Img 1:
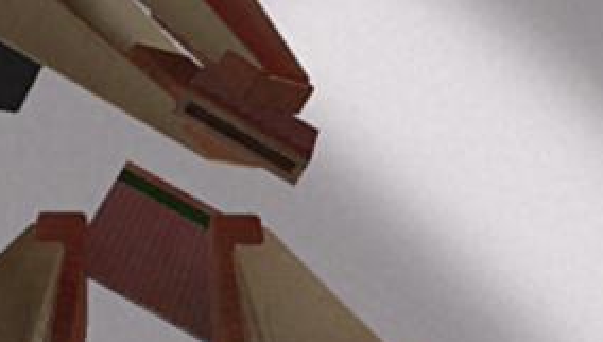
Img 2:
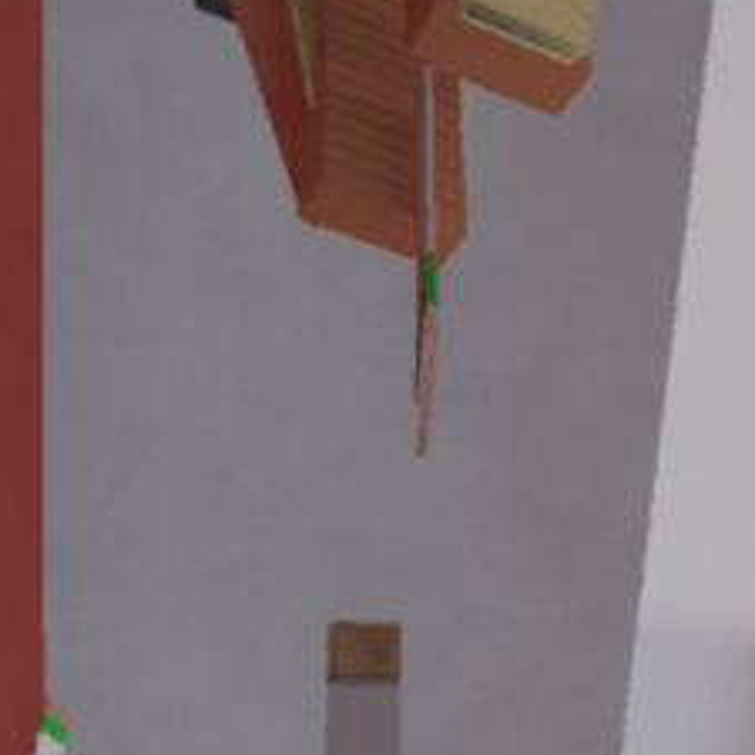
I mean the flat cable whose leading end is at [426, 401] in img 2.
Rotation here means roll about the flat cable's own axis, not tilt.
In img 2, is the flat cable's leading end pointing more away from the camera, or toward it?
Toward
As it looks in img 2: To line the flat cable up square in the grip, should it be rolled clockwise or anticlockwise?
Clockwise
